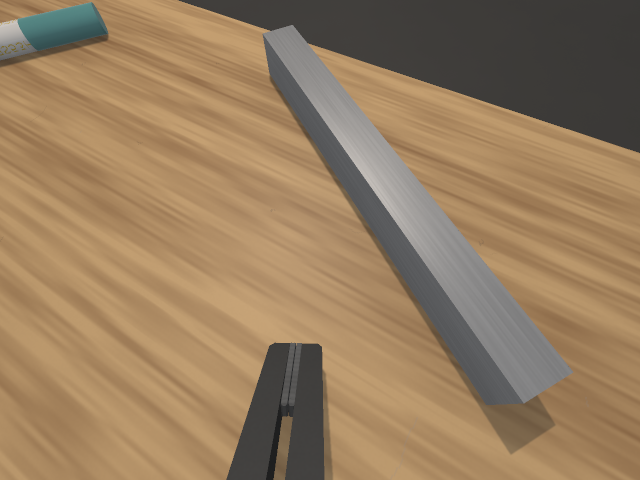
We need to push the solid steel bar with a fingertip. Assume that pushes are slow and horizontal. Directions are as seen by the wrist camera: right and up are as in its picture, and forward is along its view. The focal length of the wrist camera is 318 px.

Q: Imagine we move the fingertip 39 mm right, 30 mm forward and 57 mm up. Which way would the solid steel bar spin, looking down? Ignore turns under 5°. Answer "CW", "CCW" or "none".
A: CCW

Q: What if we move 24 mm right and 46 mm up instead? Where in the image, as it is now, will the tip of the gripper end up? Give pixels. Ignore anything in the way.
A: (374, 200)
